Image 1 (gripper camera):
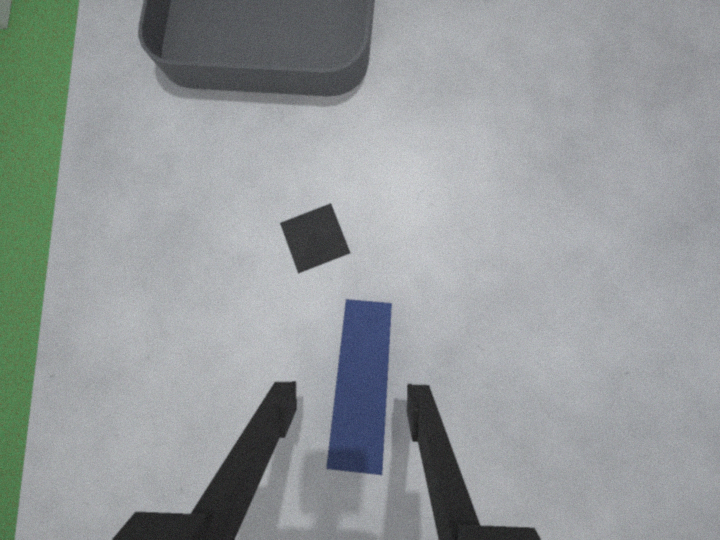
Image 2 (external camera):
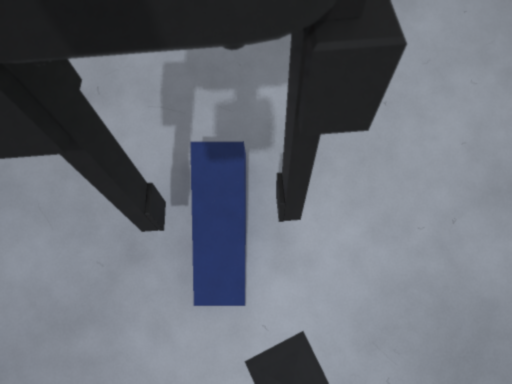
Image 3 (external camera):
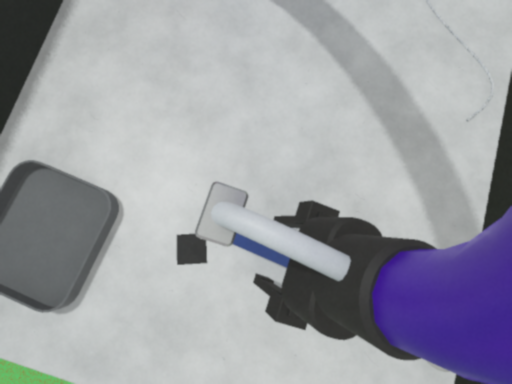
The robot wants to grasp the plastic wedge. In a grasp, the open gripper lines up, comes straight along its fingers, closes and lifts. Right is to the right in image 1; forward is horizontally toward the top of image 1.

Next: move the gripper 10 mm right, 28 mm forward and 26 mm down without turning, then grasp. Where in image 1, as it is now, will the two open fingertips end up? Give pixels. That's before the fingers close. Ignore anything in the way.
(324, 336) and (417, 338)

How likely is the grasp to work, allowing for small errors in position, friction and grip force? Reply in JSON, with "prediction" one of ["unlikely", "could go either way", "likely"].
{"prediction": "could go either way"}
